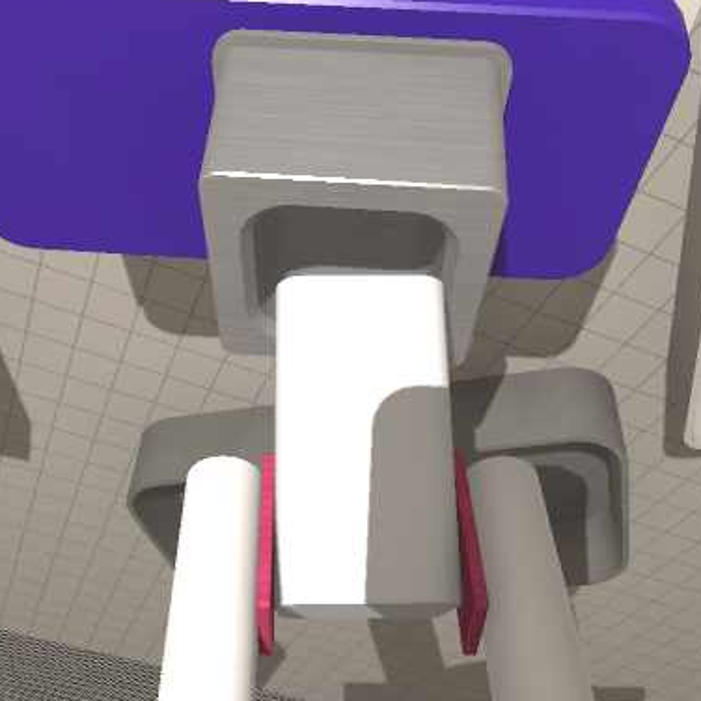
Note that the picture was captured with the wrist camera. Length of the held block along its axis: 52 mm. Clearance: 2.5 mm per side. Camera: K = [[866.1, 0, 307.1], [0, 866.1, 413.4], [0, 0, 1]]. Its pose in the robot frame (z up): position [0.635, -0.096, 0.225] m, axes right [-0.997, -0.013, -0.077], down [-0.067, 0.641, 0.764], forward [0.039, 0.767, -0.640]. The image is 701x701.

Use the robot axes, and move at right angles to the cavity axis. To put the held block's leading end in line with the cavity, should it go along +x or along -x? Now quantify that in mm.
+x, 2 mm
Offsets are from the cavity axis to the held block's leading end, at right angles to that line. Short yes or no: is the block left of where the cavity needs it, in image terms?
No
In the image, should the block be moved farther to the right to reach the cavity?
No
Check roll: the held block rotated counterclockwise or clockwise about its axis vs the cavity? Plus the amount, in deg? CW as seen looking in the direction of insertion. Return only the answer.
0 degrees
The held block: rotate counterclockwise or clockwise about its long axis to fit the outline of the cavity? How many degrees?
0 degrees
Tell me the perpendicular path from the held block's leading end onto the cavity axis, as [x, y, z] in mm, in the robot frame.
[2.1, -1.9, 0.3]
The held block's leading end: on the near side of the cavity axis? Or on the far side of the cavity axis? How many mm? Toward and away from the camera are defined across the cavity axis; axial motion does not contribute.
far side, 2 mm
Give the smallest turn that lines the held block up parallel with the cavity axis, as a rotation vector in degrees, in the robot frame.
[14, 5, -1]
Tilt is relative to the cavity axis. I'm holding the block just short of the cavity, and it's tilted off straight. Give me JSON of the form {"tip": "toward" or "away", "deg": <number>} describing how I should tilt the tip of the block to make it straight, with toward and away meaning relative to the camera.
{"tip": "away", "deg": 14}
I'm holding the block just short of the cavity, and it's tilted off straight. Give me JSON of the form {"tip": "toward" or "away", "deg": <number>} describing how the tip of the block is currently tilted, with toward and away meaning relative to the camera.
{"tip": "toward", "deg": 14}
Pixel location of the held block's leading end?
[356, 310]
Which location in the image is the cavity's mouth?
[346, 283]
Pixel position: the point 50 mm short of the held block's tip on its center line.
[363, 601]
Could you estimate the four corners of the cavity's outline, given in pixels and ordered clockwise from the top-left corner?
[248, 211], [453, 223], [428, 344], [258, 333]
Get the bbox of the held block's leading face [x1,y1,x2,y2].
[275, 273, 447, 340]
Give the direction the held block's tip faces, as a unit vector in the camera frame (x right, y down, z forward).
[-0.01, -0.95, 0.30]
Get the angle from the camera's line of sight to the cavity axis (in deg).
50 degrees
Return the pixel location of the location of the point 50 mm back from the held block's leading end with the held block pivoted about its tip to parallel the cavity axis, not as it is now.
[339, 582]
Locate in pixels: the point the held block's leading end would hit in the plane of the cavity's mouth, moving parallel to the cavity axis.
[357, 291]
